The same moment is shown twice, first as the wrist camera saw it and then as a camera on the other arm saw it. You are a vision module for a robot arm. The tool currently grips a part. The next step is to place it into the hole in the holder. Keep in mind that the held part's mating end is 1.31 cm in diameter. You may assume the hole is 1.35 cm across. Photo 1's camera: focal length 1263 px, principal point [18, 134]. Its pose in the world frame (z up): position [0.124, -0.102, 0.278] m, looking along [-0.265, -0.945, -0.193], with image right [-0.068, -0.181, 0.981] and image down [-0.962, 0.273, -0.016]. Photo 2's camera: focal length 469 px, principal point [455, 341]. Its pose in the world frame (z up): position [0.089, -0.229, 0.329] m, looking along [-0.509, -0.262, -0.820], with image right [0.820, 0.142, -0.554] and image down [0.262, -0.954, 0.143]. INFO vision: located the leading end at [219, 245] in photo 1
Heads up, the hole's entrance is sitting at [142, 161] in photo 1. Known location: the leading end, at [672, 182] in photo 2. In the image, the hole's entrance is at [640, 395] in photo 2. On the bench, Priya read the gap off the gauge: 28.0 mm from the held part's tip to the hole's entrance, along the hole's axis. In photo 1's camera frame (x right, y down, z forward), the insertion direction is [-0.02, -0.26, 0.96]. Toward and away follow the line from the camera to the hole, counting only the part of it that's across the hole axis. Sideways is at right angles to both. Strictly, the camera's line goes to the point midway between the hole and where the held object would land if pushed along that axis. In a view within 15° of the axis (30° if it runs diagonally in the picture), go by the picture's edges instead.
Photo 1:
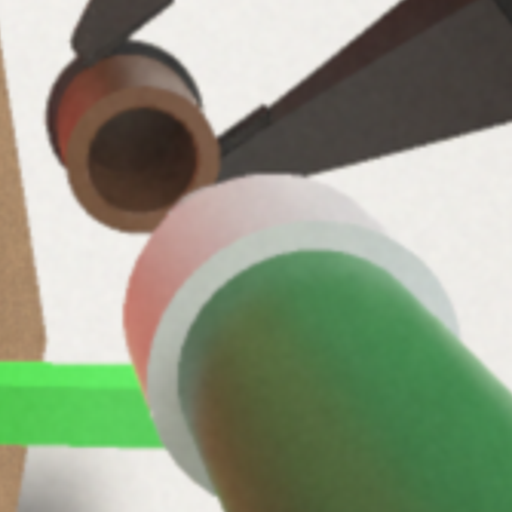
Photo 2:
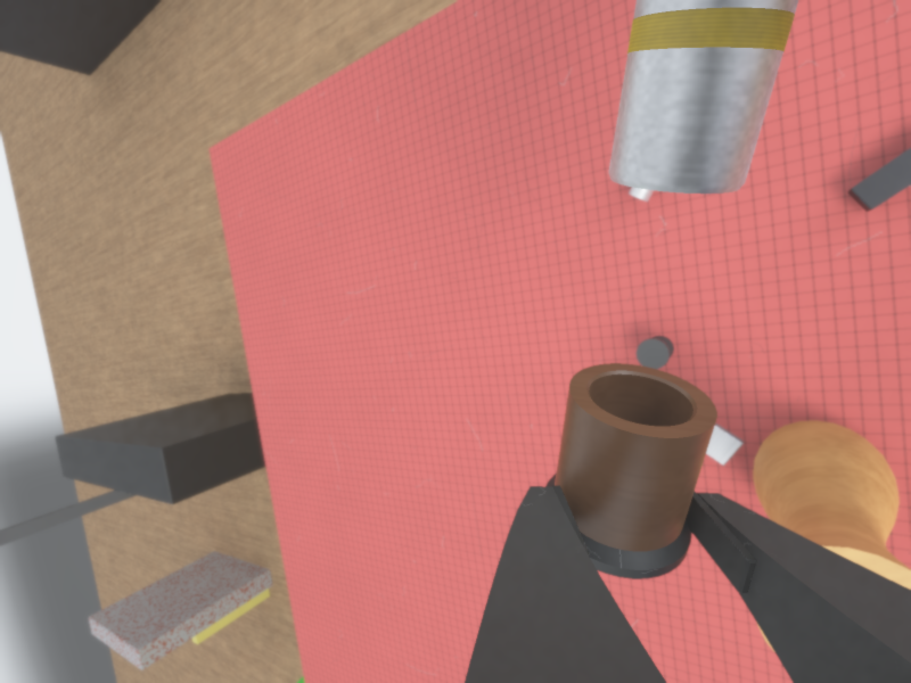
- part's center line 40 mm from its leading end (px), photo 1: [344, 430]
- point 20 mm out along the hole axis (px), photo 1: [164, 215]
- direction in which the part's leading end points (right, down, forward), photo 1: [-0.07, -0.24, 0.97]
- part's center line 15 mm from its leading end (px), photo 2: [711, 8]
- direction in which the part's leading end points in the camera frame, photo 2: [-0.02, 0.88, 0.47]
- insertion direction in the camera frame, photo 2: [-0.03, 0.91, 0.42]
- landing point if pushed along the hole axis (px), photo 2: [624, 408]
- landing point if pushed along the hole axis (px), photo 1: [178, 165]

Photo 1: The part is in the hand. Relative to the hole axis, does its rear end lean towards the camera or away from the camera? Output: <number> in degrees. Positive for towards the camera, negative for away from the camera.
0

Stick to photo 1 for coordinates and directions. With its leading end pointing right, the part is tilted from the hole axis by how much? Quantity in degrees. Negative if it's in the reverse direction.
-3

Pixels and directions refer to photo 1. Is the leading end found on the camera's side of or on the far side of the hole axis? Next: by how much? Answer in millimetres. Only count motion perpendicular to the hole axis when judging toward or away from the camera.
far side, 2.3 mm

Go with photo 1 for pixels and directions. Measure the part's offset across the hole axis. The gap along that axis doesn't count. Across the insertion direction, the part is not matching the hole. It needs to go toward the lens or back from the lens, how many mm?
Toward the lens, 2.3 mm.

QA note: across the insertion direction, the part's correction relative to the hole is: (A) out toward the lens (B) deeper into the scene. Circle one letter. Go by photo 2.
B

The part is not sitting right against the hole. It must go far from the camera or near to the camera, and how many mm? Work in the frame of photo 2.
Far from the camera, by 4.2 mm.

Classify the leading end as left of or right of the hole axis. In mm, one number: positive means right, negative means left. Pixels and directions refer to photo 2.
-1.5

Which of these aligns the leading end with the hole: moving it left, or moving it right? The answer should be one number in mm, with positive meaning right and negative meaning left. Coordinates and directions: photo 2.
1.5
